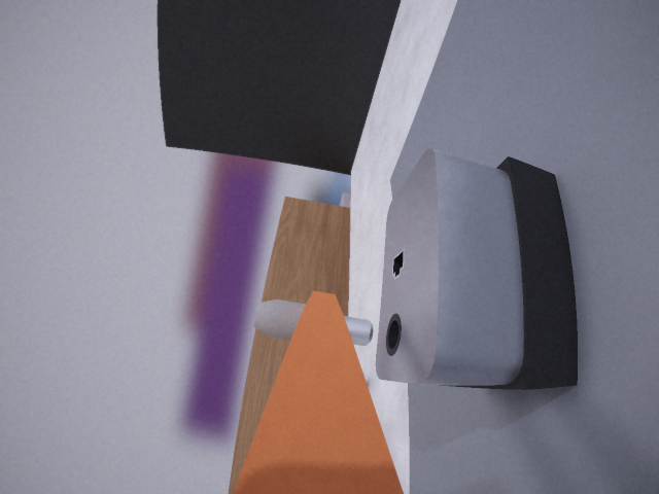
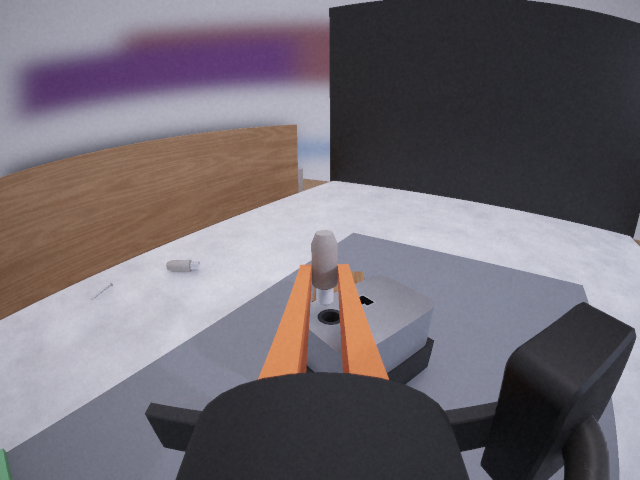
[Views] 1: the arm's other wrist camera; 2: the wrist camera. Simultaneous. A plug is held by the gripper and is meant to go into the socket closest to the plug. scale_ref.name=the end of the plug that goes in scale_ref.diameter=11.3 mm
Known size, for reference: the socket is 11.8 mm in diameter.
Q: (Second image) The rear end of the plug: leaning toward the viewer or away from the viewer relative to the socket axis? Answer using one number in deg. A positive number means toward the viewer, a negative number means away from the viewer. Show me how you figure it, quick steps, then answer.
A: If it were straight, the plug would be seen about 56° from end-on
It's seen about 59° from end-on
Its rear end leans 59 - 56 = 3° away from the viewer, so its tip points toward the viewer
Final answer: -3
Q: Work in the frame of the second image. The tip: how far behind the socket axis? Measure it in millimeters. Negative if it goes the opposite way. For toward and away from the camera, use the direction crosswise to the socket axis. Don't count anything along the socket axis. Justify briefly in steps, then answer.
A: The second image: tip at [324, 302], socket at [330, 316]
The first image: tip at [370, 333], socket at [393, 334]
Let g be the gap along the axis, d the offset away from the second image's camera, and s the offset to the right in the second image
s ≈ -3.9 mm
In the second image it looks 9.3 mm out along the axis: 0.81 g + 0.59 d + 0.01 s = 9.3
In the first image it looks 0.5 mm across the axis (down is positive): -0.52 d - 0.85 s = 0.5
Solving: g = 7.6 mm, d = 5.4 mm
Final answer: 5.4
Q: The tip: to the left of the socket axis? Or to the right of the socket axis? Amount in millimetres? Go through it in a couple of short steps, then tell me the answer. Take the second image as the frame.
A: Tip at [324, 302], socket at [330, 316]
Gap along the axis ≈ 7.6 mm
Pushed straight in, it lands at [324, 311]
Its miss has a component of 6.0 px to the left
Scale that way ≈ 1.52 px/mm
Offset = 6.0 / 1.52 = 3.9 mm
Final answer: left, 3.9 mm
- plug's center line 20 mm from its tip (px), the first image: [323, 326]
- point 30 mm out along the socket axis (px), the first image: [320, 325]
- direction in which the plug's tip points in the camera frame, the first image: [0.98, 0.17, 0.06]
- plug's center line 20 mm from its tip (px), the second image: [324, 274]
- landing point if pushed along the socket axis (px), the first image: [388, 335]
